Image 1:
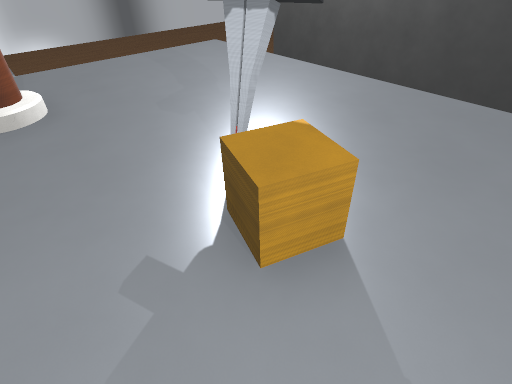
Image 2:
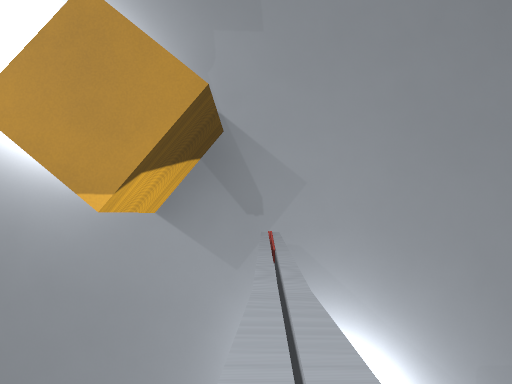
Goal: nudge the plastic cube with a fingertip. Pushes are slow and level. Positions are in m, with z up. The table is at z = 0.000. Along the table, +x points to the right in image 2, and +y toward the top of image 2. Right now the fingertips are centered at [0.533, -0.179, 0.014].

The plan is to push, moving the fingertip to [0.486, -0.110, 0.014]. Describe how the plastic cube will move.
It slides, and turns counterclockwise by about 30° (seen from above).

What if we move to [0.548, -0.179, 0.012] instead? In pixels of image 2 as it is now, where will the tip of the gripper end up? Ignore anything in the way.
[299, 236]

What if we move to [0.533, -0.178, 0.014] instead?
[269, 236]
